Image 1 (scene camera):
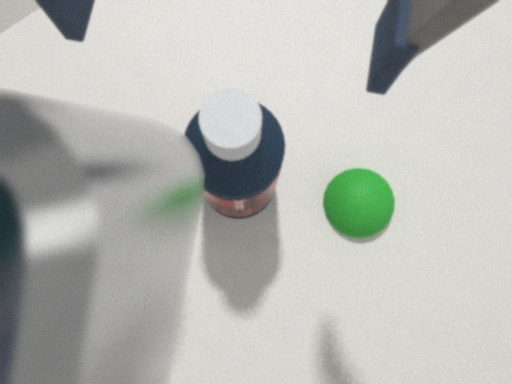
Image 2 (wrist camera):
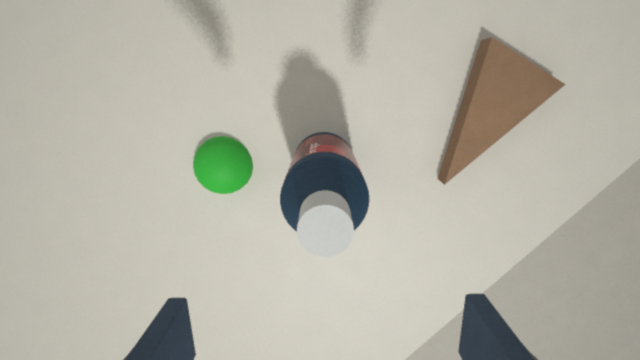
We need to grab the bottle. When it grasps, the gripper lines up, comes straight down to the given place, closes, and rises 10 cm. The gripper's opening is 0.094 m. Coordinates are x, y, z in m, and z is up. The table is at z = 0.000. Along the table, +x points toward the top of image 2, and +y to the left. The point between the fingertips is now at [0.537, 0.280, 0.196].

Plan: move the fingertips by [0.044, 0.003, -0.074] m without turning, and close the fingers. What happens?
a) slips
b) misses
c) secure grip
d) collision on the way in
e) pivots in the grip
b

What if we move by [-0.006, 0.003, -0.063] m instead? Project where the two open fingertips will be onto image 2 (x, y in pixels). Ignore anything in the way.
[231, 251] and [405, 249]

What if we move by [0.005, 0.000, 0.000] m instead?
[190, 316] and [462, 312]

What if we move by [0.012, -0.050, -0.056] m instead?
[330, 228] and [517, 225]

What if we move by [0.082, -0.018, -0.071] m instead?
[264, 83] and [458, 79]
